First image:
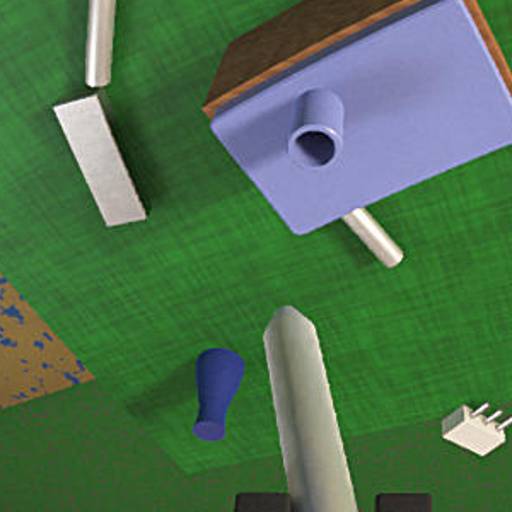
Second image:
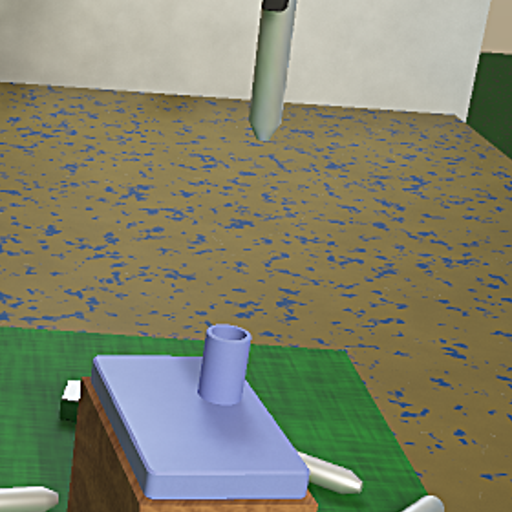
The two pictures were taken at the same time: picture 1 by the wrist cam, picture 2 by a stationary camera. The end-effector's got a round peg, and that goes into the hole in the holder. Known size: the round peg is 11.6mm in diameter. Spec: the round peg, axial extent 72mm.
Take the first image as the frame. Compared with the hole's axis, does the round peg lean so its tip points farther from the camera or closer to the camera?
farther
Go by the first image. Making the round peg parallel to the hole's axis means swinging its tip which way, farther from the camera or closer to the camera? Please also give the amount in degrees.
1.9° closer
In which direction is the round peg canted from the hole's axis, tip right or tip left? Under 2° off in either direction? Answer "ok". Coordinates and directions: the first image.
left
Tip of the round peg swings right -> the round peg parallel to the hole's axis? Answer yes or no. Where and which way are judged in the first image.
yes
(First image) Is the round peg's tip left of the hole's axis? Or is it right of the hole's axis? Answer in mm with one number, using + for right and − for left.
-3
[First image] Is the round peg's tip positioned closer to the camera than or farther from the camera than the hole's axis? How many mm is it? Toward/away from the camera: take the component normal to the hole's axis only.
1 mm closer
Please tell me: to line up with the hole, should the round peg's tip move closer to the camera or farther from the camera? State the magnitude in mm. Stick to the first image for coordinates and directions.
1 mm farther
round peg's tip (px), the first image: (285, 314)
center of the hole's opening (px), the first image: (314, 148)
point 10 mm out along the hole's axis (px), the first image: (312, 165)
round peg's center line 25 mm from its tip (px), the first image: (301, 396)
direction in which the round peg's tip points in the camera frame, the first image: [-0.20, -0.76, 0.62]
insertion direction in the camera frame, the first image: [0.01, -0.77, 0.63]
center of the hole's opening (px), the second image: (228, 333)
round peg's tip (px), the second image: (262, 137)
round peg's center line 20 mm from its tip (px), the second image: (269, 87)
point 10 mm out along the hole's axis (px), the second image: (232, 309)
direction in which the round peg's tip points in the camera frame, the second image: [0.01, 0.85, 0.53]
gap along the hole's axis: 77 mm
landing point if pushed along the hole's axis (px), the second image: (233, 331)
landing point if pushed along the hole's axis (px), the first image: (306, 145)
